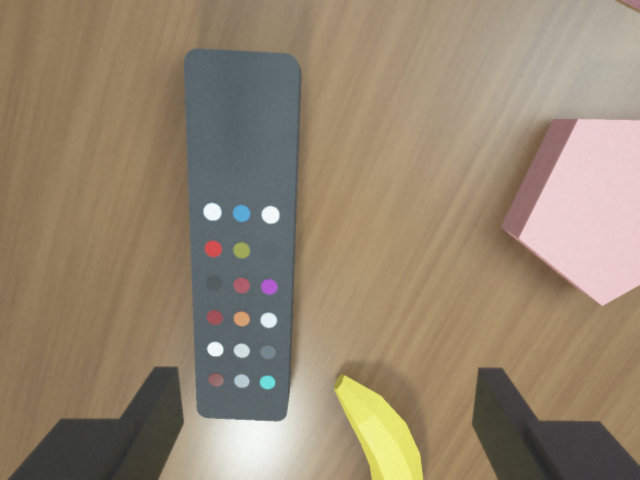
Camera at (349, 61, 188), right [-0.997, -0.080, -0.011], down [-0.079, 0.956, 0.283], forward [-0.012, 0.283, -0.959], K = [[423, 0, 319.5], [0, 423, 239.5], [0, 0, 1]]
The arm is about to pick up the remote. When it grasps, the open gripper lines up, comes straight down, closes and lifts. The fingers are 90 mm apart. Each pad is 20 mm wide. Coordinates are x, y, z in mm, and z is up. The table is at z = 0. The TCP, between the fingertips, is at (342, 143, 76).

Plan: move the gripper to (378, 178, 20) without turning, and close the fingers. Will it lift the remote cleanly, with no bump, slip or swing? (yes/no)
no

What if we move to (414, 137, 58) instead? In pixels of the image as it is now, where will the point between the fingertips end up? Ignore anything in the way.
(117, 332)

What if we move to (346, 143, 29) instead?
(316, 321)

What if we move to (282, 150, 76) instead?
(512, 426)

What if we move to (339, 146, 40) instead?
(332, 344)
